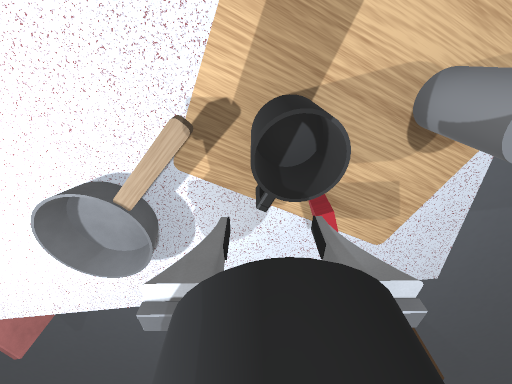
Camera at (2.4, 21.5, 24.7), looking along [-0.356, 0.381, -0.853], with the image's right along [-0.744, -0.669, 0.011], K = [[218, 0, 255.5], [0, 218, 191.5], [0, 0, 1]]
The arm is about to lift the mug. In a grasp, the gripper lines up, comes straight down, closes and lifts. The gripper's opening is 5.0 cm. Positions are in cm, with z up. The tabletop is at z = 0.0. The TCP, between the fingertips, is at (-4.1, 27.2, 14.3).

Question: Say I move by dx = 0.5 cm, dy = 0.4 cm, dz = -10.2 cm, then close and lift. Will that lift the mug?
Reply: Yes.
